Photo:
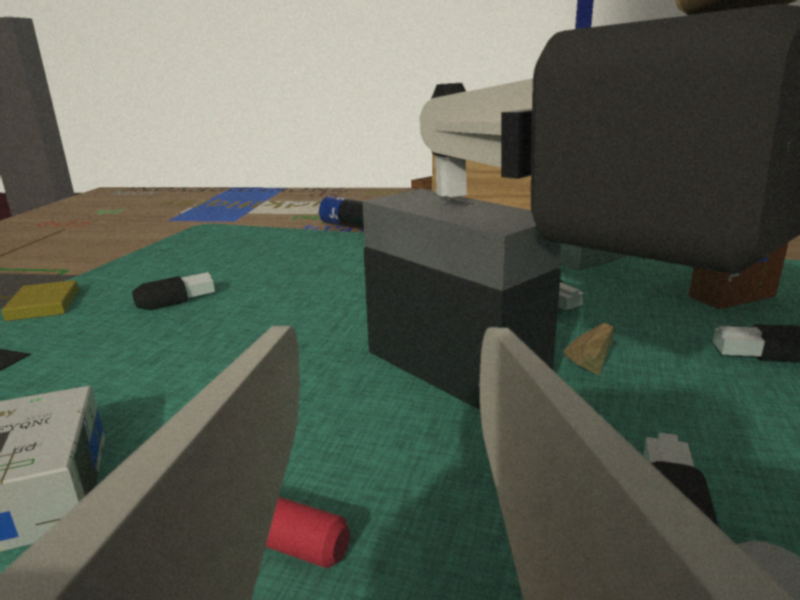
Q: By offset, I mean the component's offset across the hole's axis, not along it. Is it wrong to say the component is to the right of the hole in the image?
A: Yes
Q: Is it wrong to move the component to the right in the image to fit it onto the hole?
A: No
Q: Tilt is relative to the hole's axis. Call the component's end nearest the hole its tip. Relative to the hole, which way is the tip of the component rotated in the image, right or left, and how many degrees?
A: Right, 2 degrees
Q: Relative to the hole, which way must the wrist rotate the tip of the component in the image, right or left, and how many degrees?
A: Left, 2 degrees
